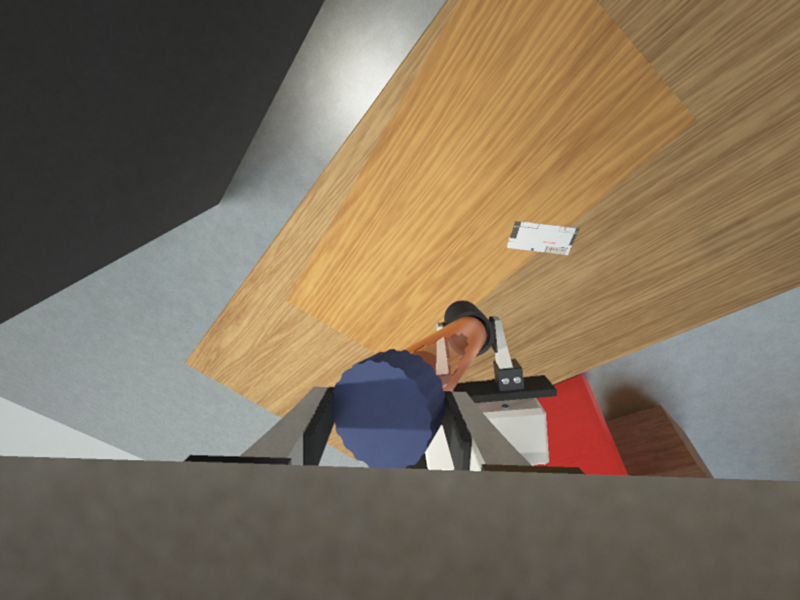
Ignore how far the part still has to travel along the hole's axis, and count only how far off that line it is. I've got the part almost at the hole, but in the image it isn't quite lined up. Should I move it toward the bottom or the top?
bottom

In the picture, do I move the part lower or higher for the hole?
Move it lower in the picture.

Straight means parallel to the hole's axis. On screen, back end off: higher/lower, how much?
Higher, 3.2°

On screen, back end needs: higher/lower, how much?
Lower, 3.2°

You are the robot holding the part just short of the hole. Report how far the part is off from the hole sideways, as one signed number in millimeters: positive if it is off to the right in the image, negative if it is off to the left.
-2.3 mm

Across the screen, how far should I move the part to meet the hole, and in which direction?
2.3 mm to the right

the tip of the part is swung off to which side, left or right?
right
